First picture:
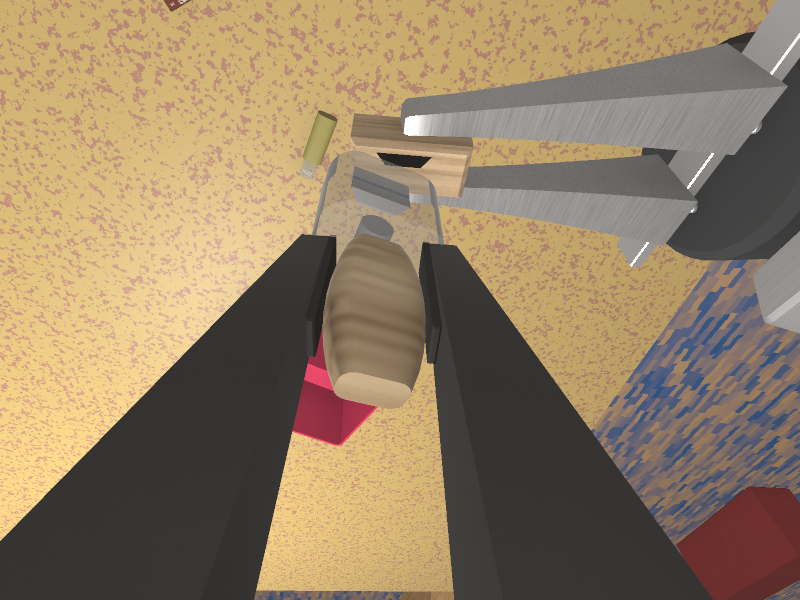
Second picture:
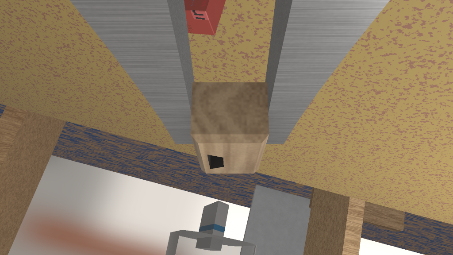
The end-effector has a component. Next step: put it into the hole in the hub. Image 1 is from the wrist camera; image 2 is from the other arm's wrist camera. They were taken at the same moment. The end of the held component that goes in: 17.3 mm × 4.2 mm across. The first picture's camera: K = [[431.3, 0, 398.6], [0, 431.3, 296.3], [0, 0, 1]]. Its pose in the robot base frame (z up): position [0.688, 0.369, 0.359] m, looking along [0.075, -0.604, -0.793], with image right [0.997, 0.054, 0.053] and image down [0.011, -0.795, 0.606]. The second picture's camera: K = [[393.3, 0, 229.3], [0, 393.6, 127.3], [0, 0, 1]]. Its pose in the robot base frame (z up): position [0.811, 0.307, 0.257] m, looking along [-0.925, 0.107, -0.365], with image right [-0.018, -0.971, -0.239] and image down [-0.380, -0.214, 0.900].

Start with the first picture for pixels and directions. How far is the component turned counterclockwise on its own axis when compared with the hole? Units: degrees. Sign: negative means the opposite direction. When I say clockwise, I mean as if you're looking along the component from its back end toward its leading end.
-18
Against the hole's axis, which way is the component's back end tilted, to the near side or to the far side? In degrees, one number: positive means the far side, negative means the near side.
-10
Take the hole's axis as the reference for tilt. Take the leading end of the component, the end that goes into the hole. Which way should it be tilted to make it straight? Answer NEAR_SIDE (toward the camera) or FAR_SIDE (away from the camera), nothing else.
NEAR_SIDE
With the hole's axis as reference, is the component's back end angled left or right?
right
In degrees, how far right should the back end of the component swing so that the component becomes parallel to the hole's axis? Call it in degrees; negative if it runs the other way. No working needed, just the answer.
-2
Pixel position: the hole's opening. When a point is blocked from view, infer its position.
(403, 160)
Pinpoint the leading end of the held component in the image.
(379, 181)
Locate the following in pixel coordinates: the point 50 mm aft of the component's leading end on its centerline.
(375, 289)
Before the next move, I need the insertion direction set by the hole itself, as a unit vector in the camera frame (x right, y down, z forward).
[0.02, -0.78, 0.63]
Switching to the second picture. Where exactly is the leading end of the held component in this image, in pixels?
(217, 205)
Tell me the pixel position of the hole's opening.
(216, 162)
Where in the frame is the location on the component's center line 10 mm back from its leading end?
(210, 238)
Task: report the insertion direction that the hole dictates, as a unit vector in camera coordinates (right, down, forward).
[0.00, -0.95, 0.33]
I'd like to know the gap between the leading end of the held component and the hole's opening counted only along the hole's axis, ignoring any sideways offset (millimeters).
11.6 mm
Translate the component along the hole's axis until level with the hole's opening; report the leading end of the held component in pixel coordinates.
(217, 167)
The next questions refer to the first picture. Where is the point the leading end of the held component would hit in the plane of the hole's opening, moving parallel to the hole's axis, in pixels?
(381, 159)
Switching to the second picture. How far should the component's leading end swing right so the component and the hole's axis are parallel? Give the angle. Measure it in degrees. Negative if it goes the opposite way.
-10
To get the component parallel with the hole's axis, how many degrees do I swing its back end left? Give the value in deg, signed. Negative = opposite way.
-10
